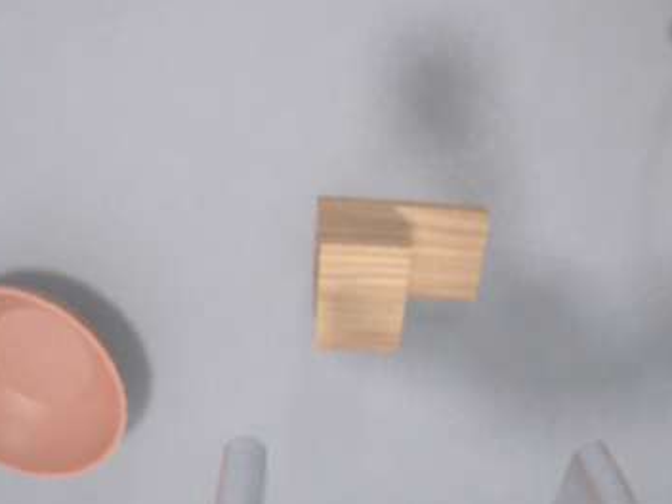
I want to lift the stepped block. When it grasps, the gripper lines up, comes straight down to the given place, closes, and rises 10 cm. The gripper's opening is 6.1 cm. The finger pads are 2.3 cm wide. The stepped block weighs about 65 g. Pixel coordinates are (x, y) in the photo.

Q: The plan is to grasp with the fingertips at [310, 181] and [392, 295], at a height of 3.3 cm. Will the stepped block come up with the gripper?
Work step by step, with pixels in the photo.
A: Way in: a finger hits the stepped block at [384, 343].
Answer: No
